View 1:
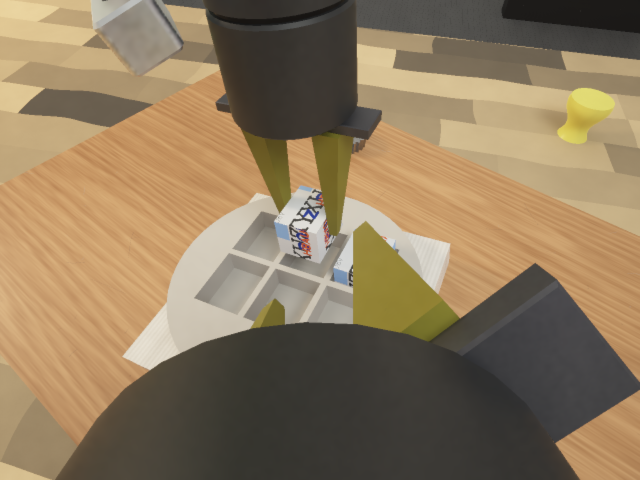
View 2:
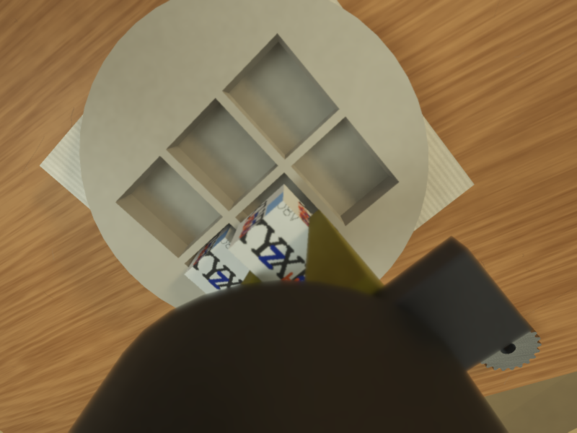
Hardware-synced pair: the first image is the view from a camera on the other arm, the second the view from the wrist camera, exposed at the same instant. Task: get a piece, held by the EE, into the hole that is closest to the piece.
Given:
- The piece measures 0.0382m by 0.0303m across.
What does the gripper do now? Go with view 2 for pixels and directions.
It's lined up and straight, so push it straight in.
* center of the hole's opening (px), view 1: (313, 249)
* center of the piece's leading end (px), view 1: (312, 238)
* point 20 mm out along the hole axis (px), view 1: (311, 230)
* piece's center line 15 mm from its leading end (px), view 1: (310, 223)
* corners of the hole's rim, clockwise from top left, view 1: (305, 223), (347, 235), (323, 278), (278, 263)
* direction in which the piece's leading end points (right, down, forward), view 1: [0.08, 0.68, 0.73]
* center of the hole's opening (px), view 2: (287, 224)
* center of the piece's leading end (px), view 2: (287, 232)
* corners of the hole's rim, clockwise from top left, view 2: (234, 217), (284, 172), (339, 231), (290, 271)
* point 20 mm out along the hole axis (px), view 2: (287, 238)
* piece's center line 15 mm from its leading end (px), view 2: (287, 244)
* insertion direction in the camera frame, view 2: [0.00, -0.31, 0.95]
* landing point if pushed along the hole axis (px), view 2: (287, 224)
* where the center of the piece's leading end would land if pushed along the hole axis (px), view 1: (313, 249)
